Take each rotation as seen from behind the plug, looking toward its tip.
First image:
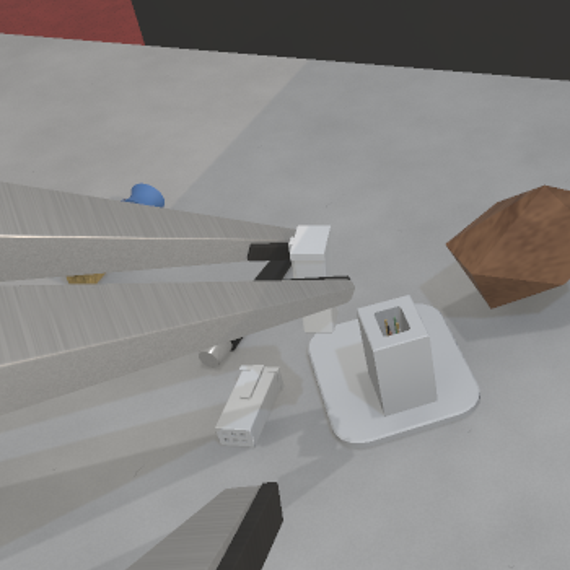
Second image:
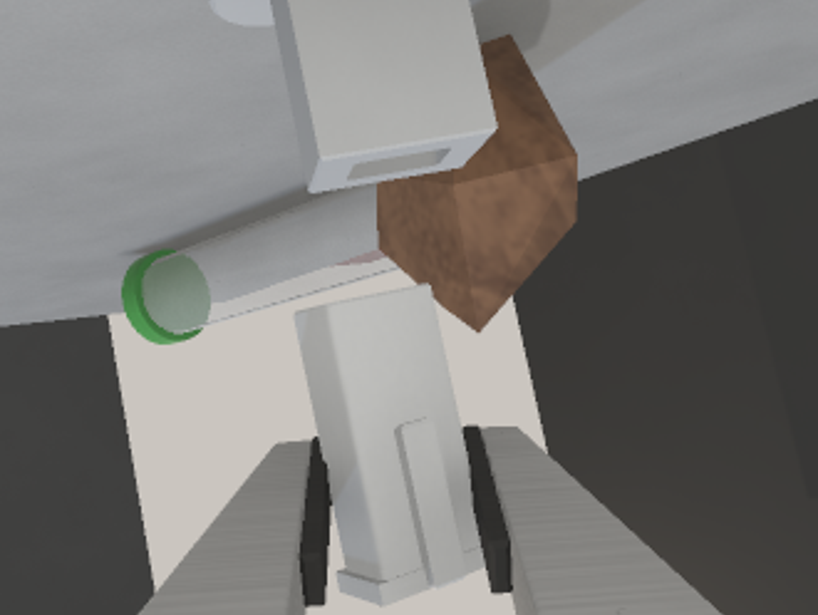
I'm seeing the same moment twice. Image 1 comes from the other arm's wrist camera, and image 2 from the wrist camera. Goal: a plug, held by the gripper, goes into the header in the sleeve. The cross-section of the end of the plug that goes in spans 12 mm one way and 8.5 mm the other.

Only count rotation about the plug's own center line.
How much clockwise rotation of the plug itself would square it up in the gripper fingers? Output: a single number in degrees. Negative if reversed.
-30
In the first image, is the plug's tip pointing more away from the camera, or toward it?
Away
